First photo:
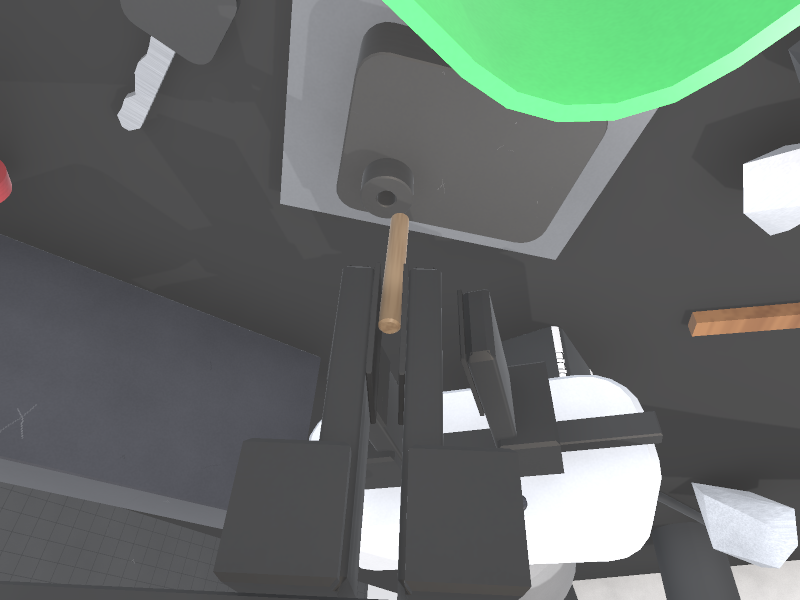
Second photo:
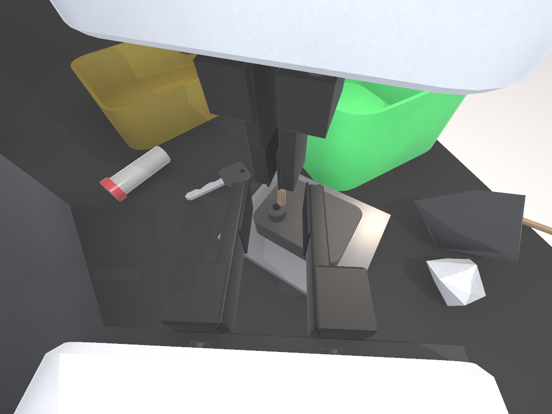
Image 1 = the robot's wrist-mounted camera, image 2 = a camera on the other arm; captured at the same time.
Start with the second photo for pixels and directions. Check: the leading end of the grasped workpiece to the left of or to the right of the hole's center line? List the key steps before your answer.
Tip at (281, 203), hole at (276, 206)
Gap along the axis ≈ 6.7 mm
Pushed straight in, it lands at (281, 209)
Its miss has a component of 5.2 px to the right
Scale that way ≈ 1.58 px/mm
Offset = 5.2 / 1.58 = 3.3 mm
Final answer: right
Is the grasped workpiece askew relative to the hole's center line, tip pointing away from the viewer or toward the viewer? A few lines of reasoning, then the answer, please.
If it were straight, the grasped workpiece would be seen about 35° from end-on
It's seen about 40° from end-on
Its back end leans 40 - 35 = 5° away from the viewer, so its tip points toward the viewer
Final answer: toward
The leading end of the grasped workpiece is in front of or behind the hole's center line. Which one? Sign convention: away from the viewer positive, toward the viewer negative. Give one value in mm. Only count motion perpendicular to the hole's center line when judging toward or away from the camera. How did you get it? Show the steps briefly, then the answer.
The second photo: tip at (281, 203), hole at (276, 206)
The first photo: tip at (400, 219), hole at (386, 199)
Let g be the gap along the axis, d the offset away from the second photo's camera, and s the offset to the right in the second photo
s ≈ 3.3 mm
In the second photo it looks 1.8 mm out along the axis: 0.56 g + 0.83 d - 0.02 s = 1.8
In the first photo it looks 4.7 mm out along the axis: 0.63 g - 0.69 d - 0.35 s = 4.7
Solving: g = 6.8 mm, d = -2.3 mm
Final answer: -2.3
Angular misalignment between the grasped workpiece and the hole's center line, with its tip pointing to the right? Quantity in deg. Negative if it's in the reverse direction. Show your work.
Tip at (281, 203)
10 mm back along its center line: (281, 192)
If it were straight, that would be at (281, 193)
The difference has a component of 0.3 px to the right
At about 1.75 px/mm, that's 0.3 / 1.75 = 0.2 mm
Its back end leans asin(0.2 / 10) = 1° that way, so its tip points to the left
Final answer: -1
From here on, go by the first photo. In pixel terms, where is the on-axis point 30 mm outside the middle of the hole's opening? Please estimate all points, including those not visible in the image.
(378, 284)
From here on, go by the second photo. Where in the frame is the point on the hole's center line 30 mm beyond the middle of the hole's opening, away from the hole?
(274, 175)
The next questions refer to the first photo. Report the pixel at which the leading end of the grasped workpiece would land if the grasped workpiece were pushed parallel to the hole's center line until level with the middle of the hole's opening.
(401, 202)
